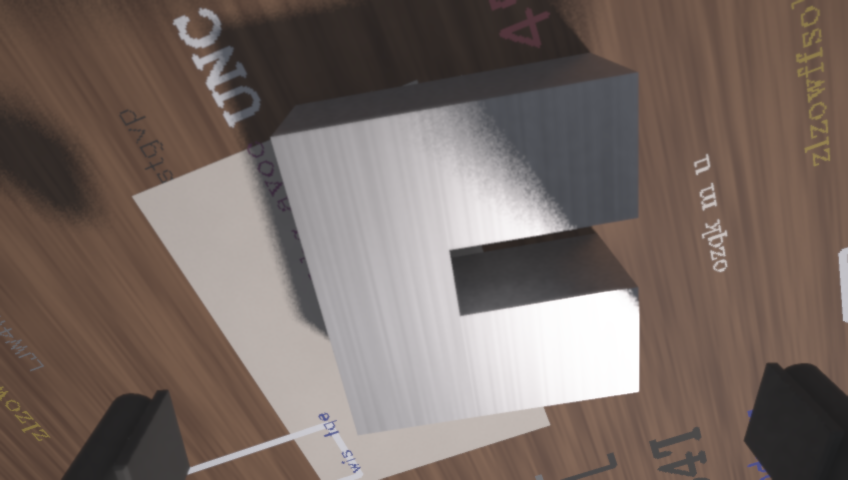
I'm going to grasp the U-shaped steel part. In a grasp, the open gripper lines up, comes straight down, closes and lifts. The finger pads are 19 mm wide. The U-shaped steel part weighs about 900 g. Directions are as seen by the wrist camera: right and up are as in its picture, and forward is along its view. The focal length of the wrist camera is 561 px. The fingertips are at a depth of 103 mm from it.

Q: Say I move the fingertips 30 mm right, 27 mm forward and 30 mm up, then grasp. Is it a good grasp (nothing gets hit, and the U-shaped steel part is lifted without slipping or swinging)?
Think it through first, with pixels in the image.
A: Open fingertips: (365, 256) and (814, 238)
Their height above the table: 13 mm
Way in: a finger hits the U-shaped steel part at (363, 323).
Answer: No
